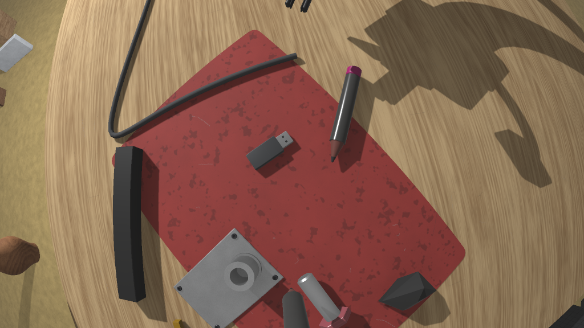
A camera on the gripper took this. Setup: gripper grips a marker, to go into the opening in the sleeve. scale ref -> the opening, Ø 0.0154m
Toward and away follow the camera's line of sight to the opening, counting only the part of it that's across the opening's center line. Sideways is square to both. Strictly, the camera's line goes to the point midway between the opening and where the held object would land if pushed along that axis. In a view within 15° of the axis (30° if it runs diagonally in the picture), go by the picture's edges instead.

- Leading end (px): (291, 288)
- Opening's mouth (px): (238, 276)
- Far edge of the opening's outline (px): (235, 284)
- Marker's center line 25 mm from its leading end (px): (293, 304)
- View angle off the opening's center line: 20°
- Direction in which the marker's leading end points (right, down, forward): [-0.04, 0.00, 1.00]
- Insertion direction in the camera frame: [0.04, 0.14, 0.99]
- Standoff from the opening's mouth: 7.6 mm
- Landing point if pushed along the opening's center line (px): (291, 285)
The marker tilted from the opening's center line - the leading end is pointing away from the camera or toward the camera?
Toward
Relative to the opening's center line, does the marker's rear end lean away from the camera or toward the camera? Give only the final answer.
Away
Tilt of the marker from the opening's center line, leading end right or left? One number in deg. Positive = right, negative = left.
-7
